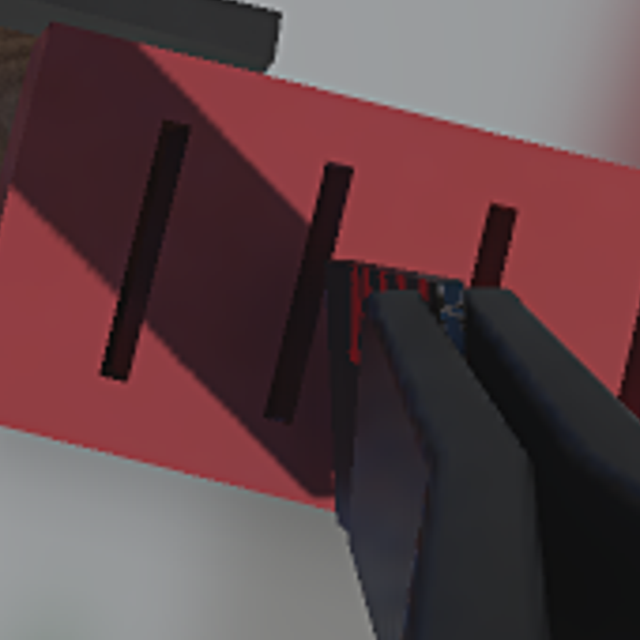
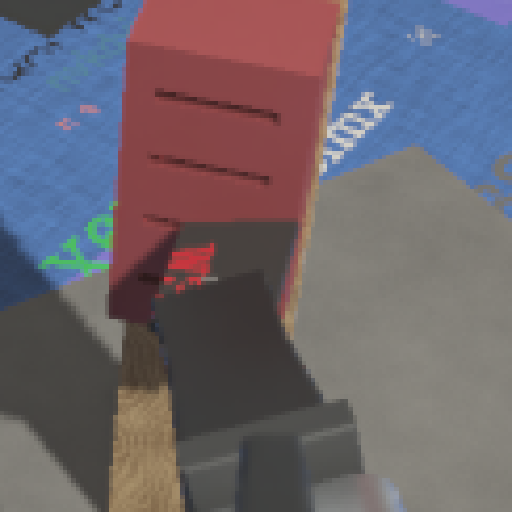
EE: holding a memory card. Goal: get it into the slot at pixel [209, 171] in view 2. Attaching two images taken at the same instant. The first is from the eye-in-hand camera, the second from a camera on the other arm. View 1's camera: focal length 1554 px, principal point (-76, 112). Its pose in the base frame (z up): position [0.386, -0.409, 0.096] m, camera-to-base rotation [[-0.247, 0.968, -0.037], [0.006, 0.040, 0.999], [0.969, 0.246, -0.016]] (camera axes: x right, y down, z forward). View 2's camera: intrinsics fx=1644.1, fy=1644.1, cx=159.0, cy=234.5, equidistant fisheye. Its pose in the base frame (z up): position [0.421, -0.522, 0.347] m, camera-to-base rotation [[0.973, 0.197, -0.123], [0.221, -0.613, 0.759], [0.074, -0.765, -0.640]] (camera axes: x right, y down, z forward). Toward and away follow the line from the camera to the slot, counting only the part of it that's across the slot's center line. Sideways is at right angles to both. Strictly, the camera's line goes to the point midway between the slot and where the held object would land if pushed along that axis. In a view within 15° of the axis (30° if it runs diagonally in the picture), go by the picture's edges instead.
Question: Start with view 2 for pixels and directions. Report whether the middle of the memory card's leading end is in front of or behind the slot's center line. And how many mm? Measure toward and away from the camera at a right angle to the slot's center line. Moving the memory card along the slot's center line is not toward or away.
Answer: behind, 9.7 mm
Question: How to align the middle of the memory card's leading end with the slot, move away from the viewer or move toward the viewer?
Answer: toward
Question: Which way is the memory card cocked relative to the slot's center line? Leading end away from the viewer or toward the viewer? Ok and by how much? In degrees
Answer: 0°
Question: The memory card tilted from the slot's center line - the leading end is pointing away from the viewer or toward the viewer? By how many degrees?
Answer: 0°
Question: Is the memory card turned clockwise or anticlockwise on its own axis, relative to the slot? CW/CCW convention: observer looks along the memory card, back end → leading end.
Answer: anticlockwise
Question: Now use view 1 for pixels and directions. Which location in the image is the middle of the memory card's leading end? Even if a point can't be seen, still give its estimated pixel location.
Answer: (341, 390)
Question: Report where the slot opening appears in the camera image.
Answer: (473, 334)
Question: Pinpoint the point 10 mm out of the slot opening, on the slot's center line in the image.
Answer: (513, 345)
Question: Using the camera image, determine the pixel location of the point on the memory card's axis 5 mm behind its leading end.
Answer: (356, 397)
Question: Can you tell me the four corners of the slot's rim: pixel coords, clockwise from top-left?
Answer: (489, 201), (518, 208), (456, 467), (427, 460)
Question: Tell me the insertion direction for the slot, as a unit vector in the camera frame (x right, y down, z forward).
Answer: [0.01, 0.04, 1.00]
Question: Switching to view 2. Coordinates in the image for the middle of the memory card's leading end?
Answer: (241, 224)
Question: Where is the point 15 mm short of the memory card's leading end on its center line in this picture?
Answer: (226, 271)
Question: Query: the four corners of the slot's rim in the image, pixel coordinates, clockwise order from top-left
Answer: (149, 153), (270, 177), (268, 188), (148, 164)
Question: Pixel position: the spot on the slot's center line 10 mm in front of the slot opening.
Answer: (198, 200)
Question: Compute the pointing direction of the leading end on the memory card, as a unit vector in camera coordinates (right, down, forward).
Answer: [0.23, -0.61, 0.76]
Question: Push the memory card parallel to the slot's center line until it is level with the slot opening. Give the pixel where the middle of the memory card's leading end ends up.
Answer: (242, 221)
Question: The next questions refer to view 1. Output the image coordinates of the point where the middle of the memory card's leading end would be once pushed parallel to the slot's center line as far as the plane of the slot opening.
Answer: (337, 388)
